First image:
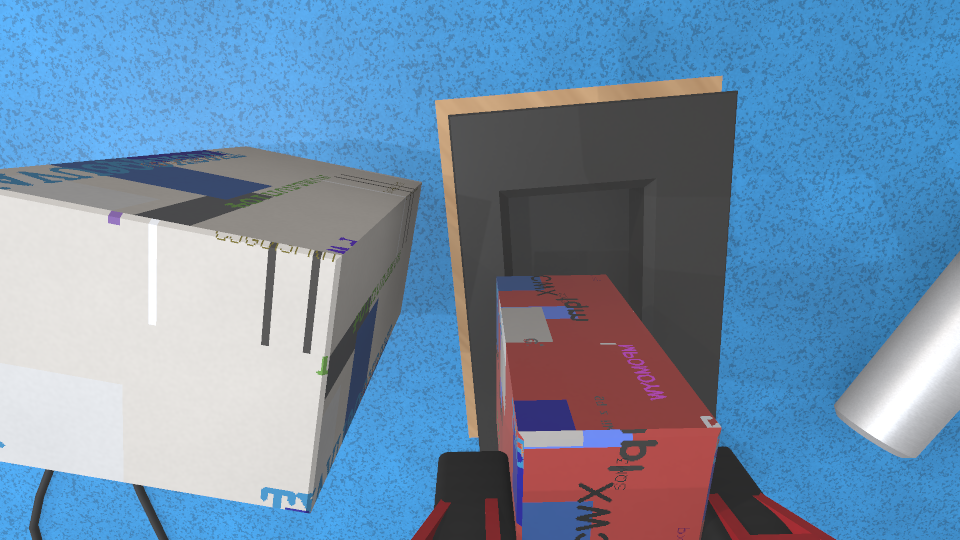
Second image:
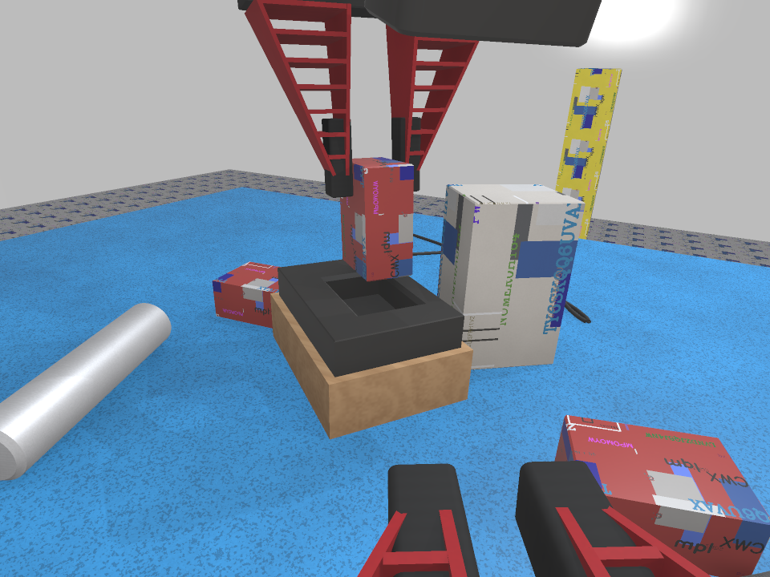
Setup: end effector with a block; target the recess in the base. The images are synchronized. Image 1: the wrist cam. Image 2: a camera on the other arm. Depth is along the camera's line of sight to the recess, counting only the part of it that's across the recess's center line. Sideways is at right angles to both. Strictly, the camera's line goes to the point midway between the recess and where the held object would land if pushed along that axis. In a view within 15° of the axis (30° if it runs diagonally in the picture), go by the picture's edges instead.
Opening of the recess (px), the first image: [579, 288]
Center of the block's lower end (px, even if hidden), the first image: [547, 351]
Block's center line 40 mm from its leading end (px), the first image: [587, 484]
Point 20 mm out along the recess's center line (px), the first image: [599, 323]
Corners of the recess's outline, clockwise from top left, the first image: [508, 199], [647, 188], [643, 369], [519, 377]
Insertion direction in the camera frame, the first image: [0.01, -0.29, 0.96]
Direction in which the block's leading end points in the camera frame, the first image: [-0.02, -0.34, 0.94]
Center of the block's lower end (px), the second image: [375, 267]
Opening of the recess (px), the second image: [370, 289]
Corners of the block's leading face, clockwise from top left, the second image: [344, 260], [382, 255], [410, 275], [367, 281]
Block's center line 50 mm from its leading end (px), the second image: [374, 165]
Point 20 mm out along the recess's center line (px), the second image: [371, 250]
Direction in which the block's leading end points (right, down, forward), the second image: [0.01, 0.93, 0.36]
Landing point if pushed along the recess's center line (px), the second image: [375, 278]
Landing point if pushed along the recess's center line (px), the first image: [544, 340]
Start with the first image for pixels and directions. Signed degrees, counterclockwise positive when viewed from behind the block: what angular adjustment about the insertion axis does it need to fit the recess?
+4
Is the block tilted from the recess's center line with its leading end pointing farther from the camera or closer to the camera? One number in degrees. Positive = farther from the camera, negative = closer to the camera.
-3
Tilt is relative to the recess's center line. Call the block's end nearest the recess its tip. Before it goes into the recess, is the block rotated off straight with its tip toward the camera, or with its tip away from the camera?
It's rotated with its tip toward the camera.
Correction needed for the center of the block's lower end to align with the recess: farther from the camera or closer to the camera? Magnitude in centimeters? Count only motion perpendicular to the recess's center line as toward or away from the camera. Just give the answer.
Closer, 0.90 cm
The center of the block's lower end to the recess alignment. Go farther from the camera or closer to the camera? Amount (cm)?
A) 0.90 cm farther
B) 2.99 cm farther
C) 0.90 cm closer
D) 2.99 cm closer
C
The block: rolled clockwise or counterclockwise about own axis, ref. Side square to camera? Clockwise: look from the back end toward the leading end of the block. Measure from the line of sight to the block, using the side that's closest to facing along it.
Clockwise
